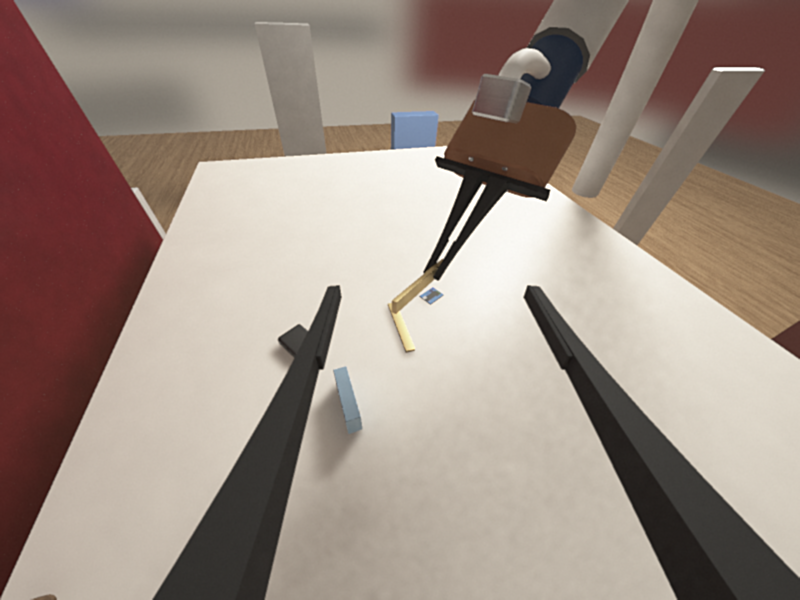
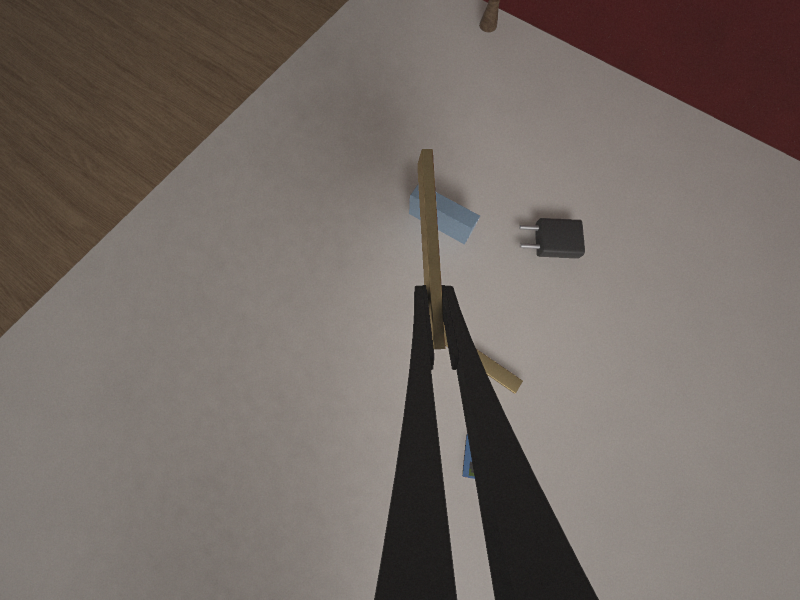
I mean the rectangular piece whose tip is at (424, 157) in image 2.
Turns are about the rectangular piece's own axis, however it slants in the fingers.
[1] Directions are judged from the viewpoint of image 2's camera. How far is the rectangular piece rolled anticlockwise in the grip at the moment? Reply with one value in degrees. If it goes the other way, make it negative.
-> -6.1

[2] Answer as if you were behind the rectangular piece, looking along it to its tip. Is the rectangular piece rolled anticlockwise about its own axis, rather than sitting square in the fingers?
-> no
